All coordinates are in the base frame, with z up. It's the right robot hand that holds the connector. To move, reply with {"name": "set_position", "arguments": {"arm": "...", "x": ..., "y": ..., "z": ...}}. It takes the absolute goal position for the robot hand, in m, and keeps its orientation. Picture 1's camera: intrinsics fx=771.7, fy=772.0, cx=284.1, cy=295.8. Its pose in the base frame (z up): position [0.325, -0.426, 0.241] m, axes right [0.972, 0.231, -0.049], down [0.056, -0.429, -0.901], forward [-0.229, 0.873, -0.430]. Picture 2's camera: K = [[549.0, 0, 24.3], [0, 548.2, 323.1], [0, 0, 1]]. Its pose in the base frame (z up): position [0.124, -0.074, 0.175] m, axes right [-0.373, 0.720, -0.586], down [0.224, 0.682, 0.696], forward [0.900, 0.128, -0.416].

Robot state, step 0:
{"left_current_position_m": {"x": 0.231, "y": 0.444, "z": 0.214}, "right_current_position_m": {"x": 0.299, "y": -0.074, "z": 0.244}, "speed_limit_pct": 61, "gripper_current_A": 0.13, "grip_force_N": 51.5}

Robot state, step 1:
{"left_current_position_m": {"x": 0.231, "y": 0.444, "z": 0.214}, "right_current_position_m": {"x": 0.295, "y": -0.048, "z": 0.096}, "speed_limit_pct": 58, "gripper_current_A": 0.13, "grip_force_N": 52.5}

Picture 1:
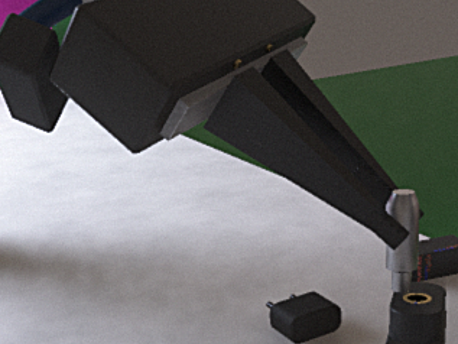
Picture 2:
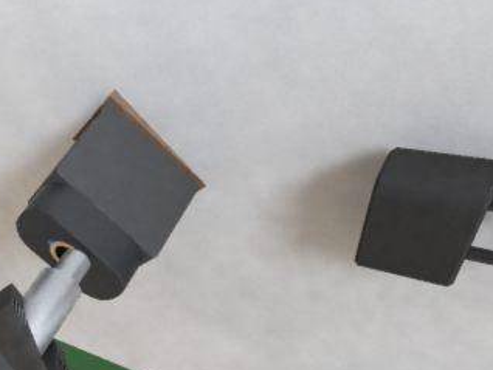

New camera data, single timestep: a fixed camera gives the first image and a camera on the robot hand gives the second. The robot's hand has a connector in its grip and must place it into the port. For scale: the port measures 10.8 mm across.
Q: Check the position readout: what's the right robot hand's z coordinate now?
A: 0.096
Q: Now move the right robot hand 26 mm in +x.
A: {"name": "set_position", "arguments": {"arm": "right", "x": 0.321, "y": -0.048, "z": 0.096}}
